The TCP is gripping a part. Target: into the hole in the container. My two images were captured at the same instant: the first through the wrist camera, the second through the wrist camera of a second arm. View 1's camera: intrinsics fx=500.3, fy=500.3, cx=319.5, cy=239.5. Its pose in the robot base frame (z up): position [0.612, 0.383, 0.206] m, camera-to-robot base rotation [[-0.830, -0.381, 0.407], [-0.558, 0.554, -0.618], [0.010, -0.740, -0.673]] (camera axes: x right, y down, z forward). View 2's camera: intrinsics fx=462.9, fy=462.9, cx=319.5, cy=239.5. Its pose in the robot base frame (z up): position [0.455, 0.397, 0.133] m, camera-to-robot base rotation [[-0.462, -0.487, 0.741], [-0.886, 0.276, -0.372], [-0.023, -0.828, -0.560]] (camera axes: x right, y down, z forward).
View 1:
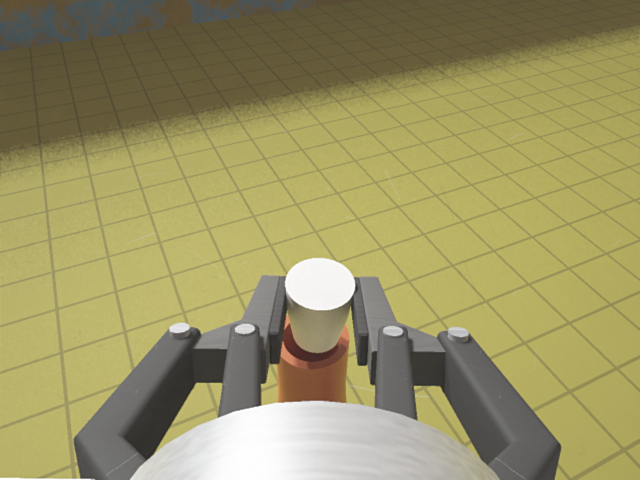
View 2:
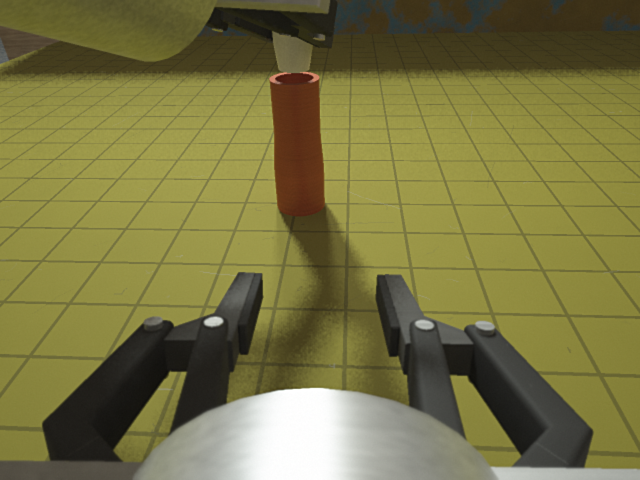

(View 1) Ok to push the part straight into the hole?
Not yet. Swing the part's back end 2° left, pivoting on its bottom. Move the part 1.4 mm left and 2.2 mm away from the camera. Then guide it straight in.
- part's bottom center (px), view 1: (316,332)
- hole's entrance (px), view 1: (312,337)
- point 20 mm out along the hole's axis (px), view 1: (311,296)
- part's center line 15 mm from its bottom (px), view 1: (318,302)
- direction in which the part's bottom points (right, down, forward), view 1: [-0.05, 0.73, 0.68]
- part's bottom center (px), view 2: (293,68)
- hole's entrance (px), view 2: (294,78)
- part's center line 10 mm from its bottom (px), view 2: (293,46)
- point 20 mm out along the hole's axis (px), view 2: (292,34)
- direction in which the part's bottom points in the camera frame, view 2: [-0.01, 0.81, 0.59]
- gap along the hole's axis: 5.1 mm
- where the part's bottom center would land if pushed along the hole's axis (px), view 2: (294,79)
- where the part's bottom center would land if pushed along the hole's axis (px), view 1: (316,342)
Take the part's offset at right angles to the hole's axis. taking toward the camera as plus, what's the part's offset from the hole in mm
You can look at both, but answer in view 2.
+2.6 mm
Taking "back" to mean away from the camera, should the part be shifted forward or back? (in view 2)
back
